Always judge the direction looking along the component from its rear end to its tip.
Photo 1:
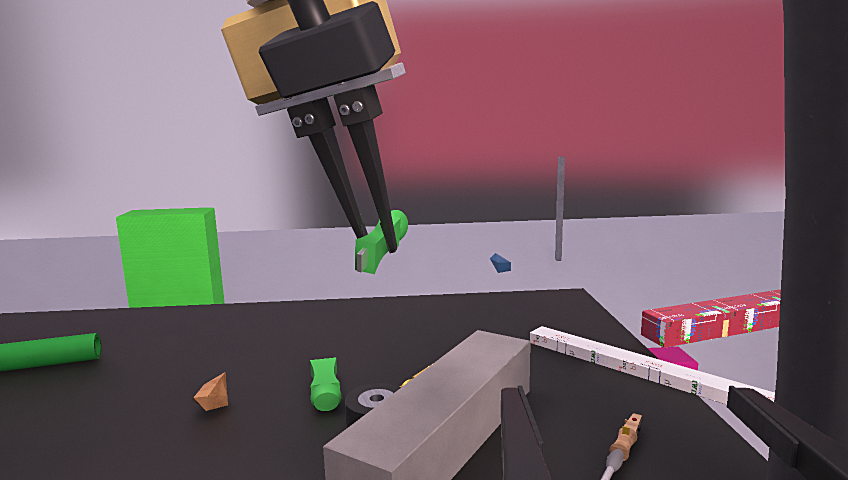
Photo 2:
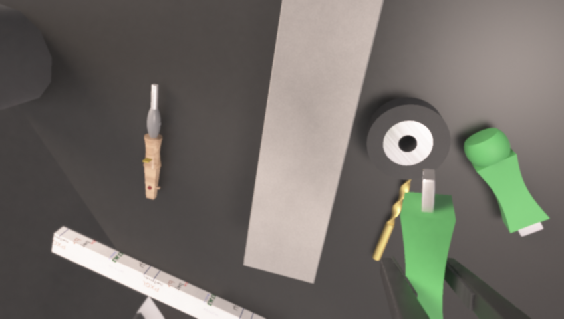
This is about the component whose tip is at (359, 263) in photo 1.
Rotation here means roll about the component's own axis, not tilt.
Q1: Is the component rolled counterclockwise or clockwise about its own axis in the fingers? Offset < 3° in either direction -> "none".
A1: counterclockwise
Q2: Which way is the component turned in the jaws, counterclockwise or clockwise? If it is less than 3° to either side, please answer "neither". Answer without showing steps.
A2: counterclockwise
